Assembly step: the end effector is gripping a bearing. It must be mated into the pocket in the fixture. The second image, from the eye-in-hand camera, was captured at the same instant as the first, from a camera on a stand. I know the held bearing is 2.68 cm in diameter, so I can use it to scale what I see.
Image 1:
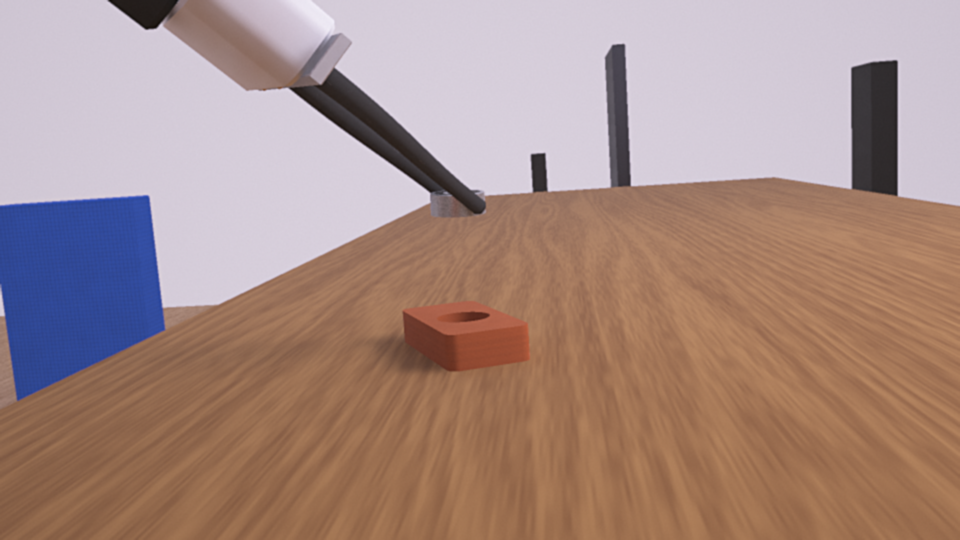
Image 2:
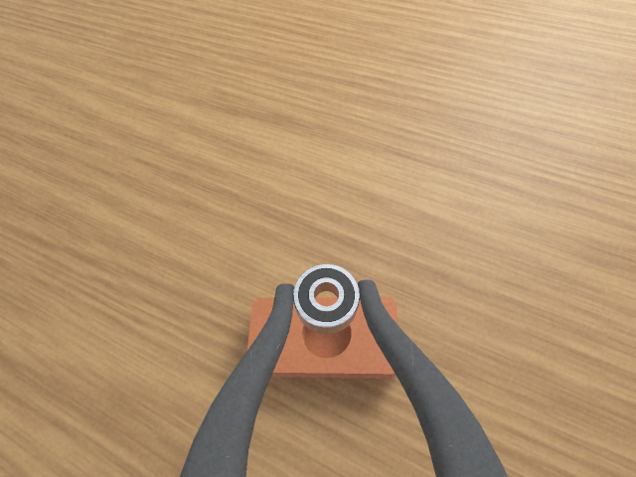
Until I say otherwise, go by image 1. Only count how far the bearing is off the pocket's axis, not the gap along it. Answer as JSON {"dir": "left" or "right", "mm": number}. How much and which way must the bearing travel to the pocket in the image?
{"dir": "left", "mm": 1.0}
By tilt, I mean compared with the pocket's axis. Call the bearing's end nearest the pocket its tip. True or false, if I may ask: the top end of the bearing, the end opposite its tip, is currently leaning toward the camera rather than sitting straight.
True
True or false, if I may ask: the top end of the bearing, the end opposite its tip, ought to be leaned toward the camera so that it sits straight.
False
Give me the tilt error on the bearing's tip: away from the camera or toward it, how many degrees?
Away from the camera, 3°
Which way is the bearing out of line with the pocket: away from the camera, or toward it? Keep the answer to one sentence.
It is out of line toward the camera.
